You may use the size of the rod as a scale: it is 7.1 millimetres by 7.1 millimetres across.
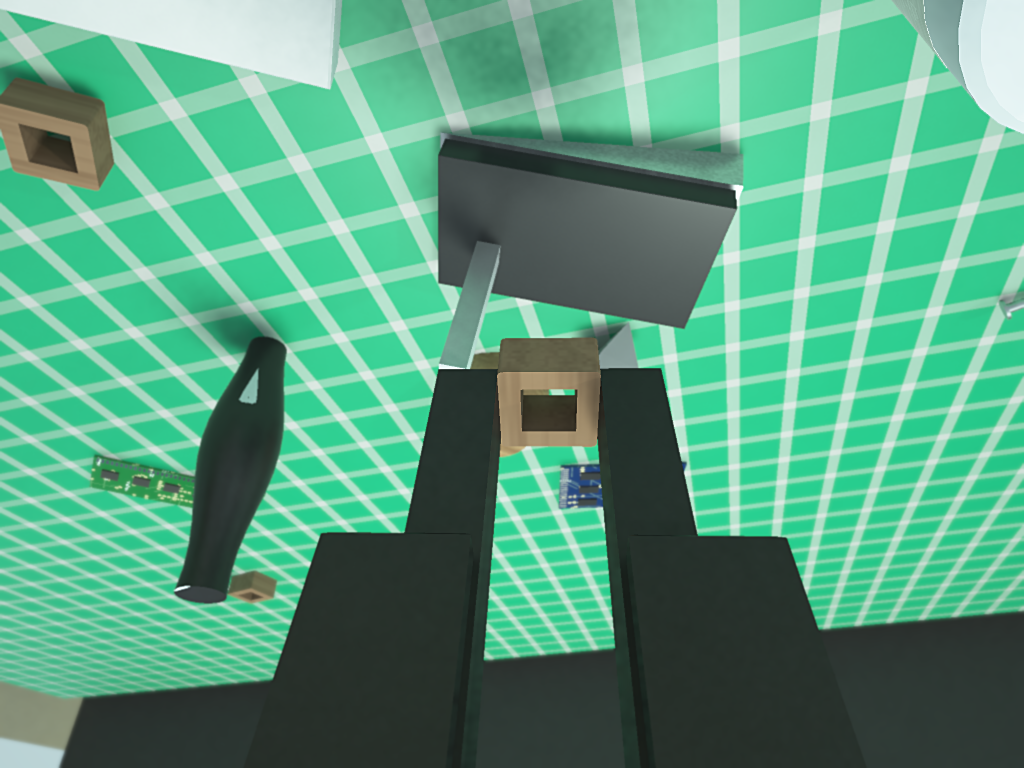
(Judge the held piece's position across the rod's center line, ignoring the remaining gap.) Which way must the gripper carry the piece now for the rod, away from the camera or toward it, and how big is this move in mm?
Away from the camera, 22.6 mm.

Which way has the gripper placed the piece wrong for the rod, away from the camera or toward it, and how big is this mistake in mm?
Toward the camera, 22.6 mm.

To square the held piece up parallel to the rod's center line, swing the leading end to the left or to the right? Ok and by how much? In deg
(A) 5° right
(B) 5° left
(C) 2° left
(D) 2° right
A

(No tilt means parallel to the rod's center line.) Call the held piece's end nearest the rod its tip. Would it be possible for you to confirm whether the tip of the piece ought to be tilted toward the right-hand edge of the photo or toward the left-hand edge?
It ought to be tilted toward the right-hand edge.

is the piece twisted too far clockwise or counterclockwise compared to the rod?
counterclockwise

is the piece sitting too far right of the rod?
yes

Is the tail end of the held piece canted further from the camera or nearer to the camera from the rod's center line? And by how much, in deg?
nearer, 14°

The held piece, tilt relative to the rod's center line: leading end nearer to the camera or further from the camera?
further

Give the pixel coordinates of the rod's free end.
[452, 375]

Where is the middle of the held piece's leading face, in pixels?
[548, 375]

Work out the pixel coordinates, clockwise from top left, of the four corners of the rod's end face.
[438, 363], [466, 368], [465, 385], [438, 380]

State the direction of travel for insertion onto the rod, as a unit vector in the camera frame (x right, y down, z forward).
[0.17, -0.77, 0.61]

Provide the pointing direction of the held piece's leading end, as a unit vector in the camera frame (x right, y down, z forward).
[0.04, -0.63, 0.78]

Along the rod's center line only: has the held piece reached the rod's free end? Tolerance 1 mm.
no

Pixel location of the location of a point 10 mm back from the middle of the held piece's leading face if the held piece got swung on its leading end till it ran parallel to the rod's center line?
[542, 410]

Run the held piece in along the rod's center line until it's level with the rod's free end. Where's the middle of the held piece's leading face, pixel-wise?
[555, 339]

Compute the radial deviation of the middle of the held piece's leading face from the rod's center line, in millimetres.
31.9 mm
